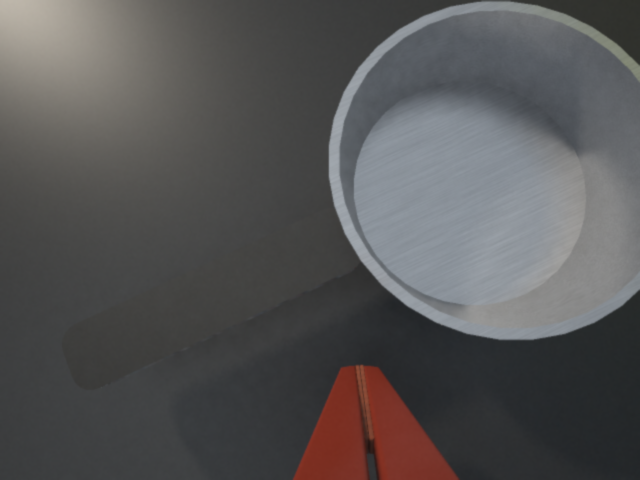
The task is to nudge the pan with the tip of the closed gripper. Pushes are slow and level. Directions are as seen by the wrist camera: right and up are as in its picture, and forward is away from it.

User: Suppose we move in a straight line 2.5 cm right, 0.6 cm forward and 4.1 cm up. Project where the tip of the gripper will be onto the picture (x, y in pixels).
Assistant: (431, 246)

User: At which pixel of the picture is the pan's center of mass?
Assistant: (457, 191)

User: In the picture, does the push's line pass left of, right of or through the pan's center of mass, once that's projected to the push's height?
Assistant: Through it

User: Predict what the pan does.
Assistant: It slides along with almost no turn.
